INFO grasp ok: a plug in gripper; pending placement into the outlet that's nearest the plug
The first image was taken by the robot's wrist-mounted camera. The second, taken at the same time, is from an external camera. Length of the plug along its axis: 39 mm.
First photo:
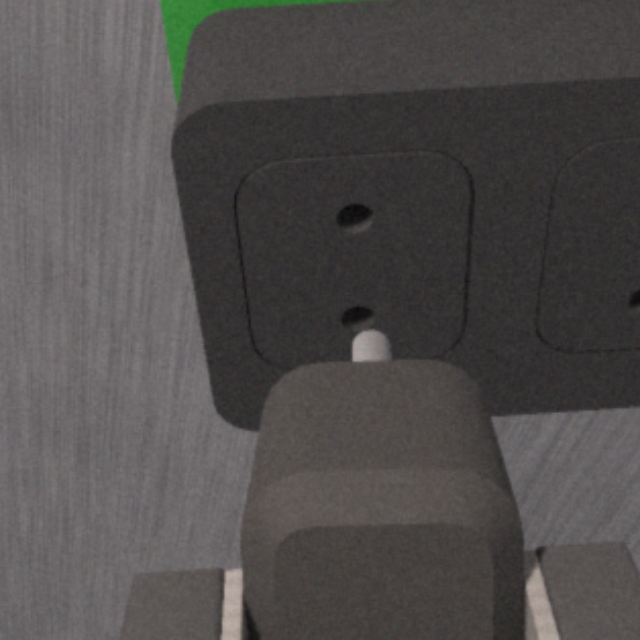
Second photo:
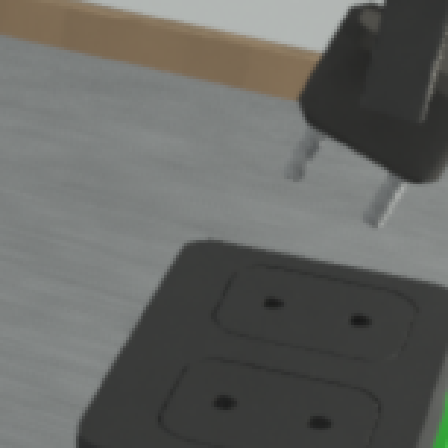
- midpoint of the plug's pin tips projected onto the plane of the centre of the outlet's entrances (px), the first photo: (356, 270)
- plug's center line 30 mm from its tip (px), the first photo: (382, 599)
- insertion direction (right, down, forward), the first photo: [-0.05, -0.57, 0.82]
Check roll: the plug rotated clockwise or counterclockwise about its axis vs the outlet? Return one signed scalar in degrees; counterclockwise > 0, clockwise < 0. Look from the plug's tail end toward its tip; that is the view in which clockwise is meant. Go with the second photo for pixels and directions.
0
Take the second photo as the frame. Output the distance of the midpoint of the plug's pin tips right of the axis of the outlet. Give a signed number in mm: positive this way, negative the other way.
0.0
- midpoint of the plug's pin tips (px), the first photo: (373, 419)
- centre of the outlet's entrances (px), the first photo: (356, 270)
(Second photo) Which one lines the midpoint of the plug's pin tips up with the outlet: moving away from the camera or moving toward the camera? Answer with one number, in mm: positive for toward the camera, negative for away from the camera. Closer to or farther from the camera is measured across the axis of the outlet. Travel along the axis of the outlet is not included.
0.0
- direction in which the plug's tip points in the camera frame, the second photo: [-0.45, 0.76, 0.47]
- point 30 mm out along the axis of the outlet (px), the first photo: (376, 443)
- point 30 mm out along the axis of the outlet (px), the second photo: (332, 184)
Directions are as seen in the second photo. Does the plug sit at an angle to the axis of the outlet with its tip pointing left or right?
left
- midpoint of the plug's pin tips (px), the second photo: (330, 199)
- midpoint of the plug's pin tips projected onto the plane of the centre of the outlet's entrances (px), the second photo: (315, 312)
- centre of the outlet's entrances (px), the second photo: (315, 311)
